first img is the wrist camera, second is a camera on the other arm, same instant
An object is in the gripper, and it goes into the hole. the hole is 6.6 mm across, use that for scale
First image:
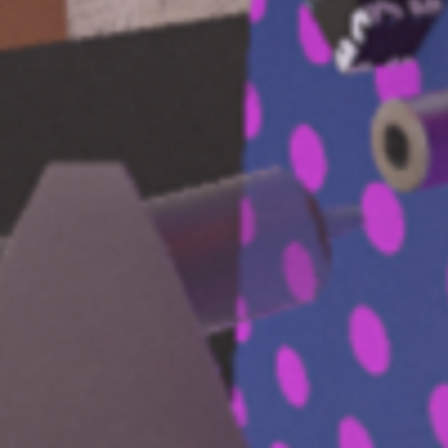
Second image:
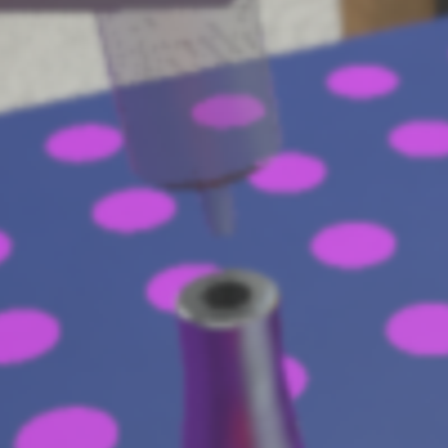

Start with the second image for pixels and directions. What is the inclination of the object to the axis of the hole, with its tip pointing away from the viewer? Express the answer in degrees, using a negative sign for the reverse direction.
1

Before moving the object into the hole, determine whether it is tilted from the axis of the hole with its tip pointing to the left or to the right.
Right

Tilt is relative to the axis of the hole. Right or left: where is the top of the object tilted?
left

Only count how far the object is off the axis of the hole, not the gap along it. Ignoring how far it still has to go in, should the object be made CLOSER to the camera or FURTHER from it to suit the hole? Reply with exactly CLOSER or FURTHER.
CLOSER

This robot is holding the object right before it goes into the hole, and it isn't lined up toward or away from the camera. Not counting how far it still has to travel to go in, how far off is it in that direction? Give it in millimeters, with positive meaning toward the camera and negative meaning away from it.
-12.9 mm

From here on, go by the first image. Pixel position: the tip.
(358, 215)

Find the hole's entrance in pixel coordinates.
(396, 146)

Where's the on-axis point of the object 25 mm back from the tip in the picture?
(205, 259)

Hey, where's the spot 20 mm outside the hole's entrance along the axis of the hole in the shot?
(262, 173)

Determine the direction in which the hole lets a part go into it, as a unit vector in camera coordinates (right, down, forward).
[0.94, -0.19, 0.30]

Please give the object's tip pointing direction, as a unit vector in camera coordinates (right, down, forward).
[0.90, -0.24, 0.37]

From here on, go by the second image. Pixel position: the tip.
(222, 229)

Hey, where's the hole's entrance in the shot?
(226, 295)

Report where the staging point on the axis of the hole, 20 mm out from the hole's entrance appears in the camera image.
(212, 149)

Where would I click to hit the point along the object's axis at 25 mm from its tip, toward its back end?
(186, 53)

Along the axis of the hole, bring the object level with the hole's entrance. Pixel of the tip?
(223, 241)

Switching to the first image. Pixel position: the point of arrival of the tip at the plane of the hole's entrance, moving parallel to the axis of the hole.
(370, 212)
